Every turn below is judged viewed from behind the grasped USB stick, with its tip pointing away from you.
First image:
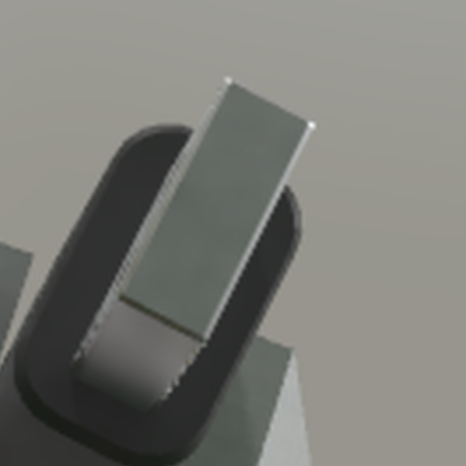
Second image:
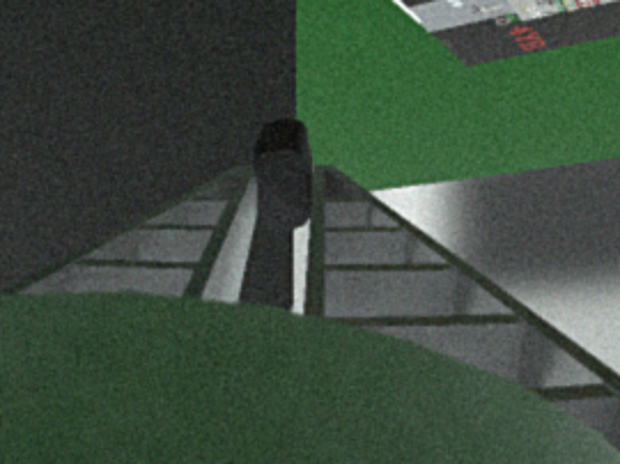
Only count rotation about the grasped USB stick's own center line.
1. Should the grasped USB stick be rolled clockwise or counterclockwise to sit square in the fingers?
clockwise

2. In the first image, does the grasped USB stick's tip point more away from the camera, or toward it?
toward
